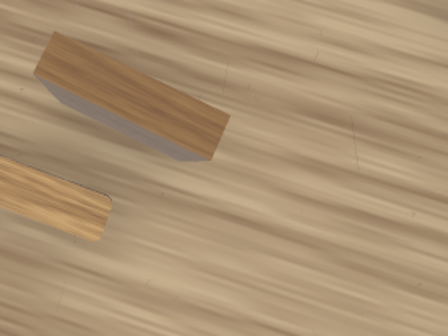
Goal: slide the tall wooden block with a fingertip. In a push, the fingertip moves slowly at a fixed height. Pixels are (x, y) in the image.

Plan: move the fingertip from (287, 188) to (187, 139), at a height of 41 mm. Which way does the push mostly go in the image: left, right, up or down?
left

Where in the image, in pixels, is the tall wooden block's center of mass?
(128, 107)

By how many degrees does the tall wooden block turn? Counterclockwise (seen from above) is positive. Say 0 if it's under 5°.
0
